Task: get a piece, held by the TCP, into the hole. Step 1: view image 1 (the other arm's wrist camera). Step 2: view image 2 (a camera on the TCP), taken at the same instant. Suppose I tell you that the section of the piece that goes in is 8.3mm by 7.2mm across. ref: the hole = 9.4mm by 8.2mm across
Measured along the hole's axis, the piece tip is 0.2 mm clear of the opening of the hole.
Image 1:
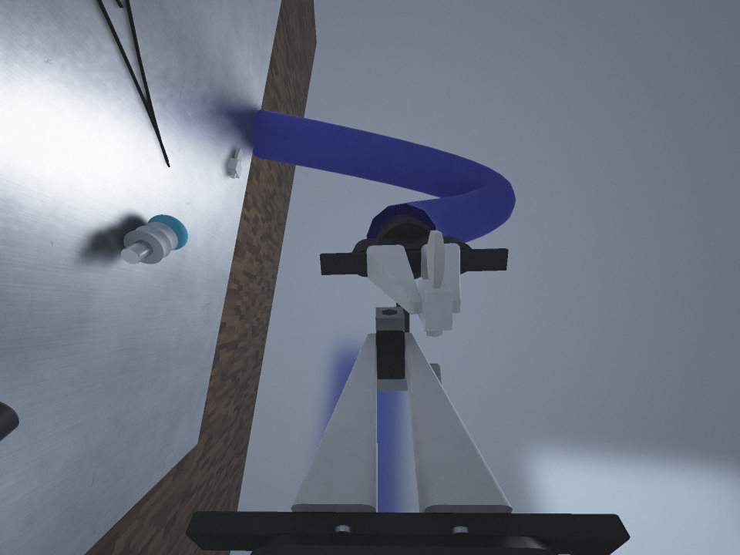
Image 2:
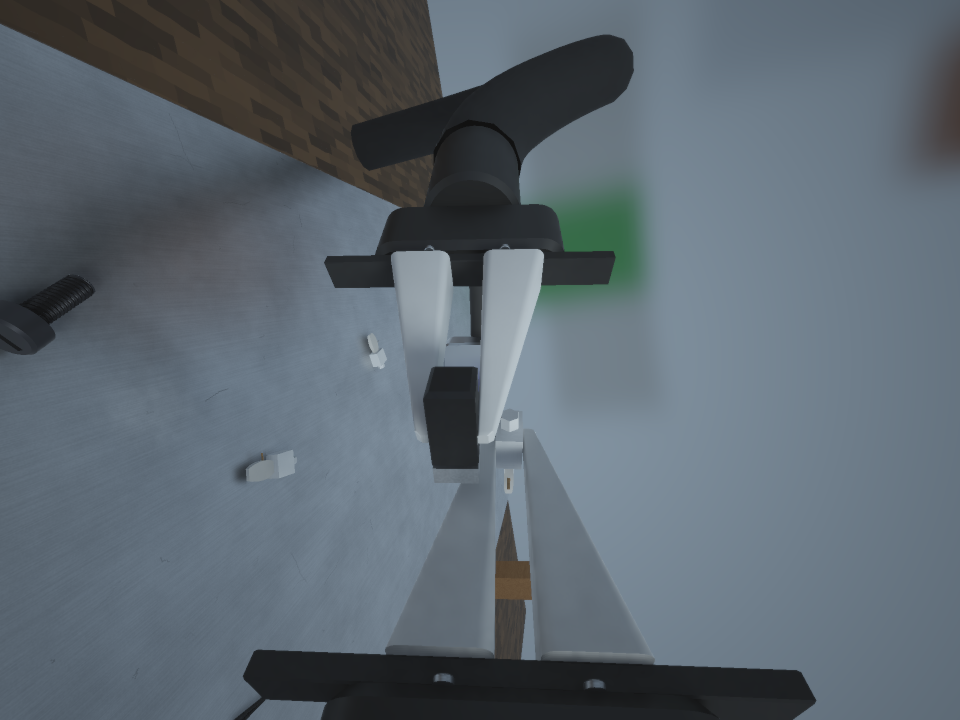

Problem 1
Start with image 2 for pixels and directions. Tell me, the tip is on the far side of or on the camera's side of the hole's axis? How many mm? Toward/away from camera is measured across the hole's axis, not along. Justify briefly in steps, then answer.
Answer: Image 2: tip at (509, 414), hole at (458, 464)
Image 1: tip at (433, 333), hole at (389, 312)
Let g be the gap along the axis, d the offset away from image 2's camera, and s the offset to the right in image 2
s ≈ 19.8 mm
In image 2 it looks -17.4 mm out along the axis: 0.68 g - 0.73 d + 0.08 s = -17.4
In image 1 it looks -9.4 mm out along the axis: 0.93 g - 0.36 d - 0.01 s = -9.4
Solving: g = 0.3 mm, d = 26.3 mm
So: Far side, 26.3 mm

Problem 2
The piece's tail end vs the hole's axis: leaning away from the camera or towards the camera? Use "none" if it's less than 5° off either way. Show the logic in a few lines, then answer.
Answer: Tip at (509, 414)
30 mm back along its center line: (508, 464)
If it were straight, that would be at (509, 465)
The difference has a component of 1.3 px away from the camera
At about 1.7 px/mm, that's 1.3 / 1.7 = 0.8 mm
Its tail end leans asin(0.8 / 30) = 2° that way, so its tip points towards the camera
So: none
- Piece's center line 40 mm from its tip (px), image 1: (435, 243)
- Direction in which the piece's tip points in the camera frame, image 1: [0.03, 0.96, 0.27]
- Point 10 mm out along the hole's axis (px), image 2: (460, 483)
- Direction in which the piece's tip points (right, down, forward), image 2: [-0.03, -0.83, -0.55]
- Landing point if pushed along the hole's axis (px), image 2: (509, 414)
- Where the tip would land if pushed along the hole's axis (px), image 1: (433, 333)

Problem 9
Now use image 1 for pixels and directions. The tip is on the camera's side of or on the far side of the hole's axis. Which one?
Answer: Camera's side

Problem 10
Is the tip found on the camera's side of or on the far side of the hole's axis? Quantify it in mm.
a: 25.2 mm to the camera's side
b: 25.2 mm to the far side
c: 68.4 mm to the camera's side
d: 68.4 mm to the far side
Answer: a

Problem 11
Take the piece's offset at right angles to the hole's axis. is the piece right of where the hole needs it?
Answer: yes
